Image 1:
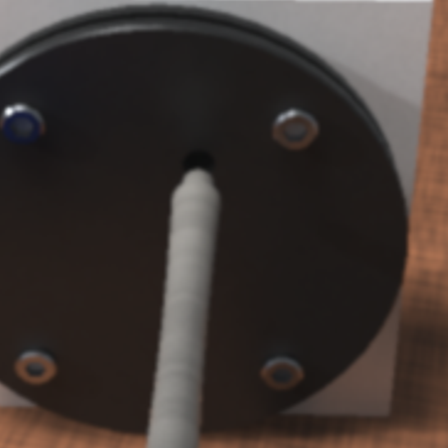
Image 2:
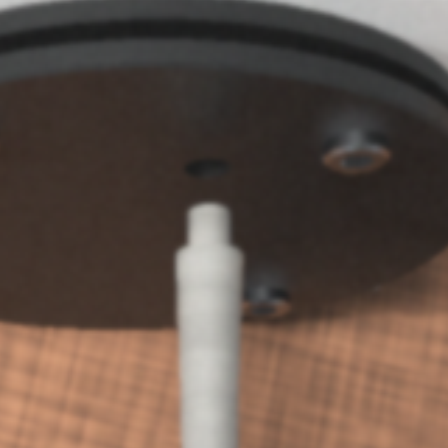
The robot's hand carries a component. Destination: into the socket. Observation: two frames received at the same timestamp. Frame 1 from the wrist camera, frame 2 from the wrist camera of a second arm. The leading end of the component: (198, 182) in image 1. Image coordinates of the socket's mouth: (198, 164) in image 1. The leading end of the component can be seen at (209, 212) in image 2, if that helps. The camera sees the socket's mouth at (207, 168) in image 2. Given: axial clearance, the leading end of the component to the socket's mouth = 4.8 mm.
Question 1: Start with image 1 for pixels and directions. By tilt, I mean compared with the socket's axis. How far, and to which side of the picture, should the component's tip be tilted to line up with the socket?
3° to the left
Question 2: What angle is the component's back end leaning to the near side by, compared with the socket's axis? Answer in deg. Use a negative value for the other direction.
+1
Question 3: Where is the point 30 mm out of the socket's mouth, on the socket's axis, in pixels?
(197, 302)
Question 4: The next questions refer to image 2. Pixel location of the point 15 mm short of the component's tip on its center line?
(209, 358)
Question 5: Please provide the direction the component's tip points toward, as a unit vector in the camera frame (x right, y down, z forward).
[0.07, -0.91, 0.40]
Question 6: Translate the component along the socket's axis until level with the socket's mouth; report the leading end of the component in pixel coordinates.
(207, 168)
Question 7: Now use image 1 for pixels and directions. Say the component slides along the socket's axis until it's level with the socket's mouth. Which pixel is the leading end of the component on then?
(198, 163)
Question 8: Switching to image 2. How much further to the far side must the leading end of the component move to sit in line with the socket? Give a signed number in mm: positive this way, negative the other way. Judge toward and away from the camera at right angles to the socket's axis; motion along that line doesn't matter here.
+0.1
